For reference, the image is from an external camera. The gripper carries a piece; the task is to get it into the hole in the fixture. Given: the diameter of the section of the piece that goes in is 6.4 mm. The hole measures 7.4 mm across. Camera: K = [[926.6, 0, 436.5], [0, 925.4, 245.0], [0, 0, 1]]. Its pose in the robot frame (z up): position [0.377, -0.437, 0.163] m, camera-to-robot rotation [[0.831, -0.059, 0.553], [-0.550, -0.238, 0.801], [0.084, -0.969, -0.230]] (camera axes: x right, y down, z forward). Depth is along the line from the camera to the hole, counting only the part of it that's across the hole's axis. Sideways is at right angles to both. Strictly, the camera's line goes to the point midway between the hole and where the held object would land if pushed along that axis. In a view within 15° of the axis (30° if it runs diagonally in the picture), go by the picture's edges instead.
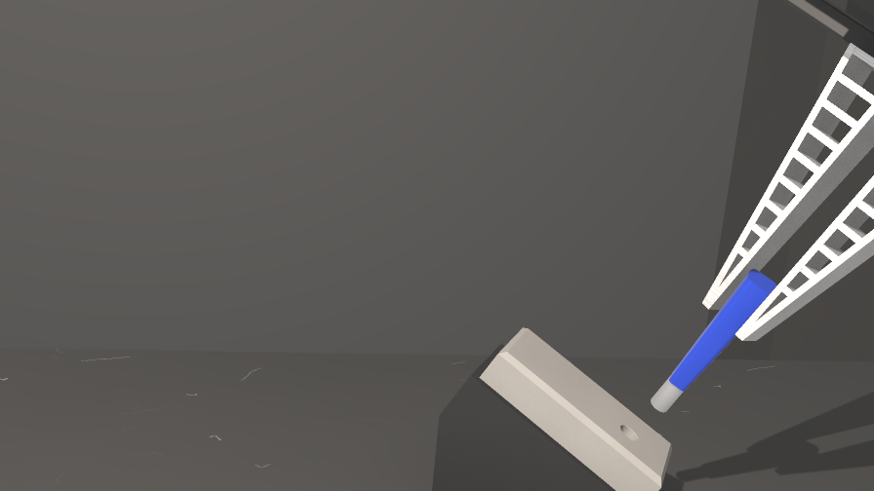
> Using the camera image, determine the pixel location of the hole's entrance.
(629, 433)

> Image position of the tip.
(658, 405)

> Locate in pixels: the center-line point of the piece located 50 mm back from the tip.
(749, 297)

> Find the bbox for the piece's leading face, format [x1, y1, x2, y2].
[650, 398, 666, 412]

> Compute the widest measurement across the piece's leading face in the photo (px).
20 px

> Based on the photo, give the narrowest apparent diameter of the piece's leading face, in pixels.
9 px

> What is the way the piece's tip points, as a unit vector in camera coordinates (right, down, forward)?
[-0.46, 0.76, 0.46]

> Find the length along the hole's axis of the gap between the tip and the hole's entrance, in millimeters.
14 mm

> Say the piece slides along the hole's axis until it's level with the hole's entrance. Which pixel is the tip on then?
(633, 433)

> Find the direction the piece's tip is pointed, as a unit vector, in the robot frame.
[-0.18, 0.44, -0.88]

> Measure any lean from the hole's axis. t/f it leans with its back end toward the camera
true

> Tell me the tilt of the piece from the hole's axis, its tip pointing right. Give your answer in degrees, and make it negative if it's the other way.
1

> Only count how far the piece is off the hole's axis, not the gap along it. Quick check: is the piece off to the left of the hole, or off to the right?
It's off to the right.

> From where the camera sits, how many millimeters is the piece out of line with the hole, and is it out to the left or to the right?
1 mm, to the right

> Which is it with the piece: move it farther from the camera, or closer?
Move it closer to the camera, 2 mm.

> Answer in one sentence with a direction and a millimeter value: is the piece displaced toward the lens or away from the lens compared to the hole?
It is displaced 2 mm away from the lens.

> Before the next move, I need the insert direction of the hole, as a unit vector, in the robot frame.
[-0.30, 0.40, -0.87]

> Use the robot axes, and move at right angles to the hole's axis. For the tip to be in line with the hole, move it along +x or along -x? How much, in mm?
-x, 2 mm

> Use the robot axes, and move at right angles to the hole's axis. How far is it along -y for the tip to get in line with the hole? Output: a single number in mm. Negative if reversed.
0
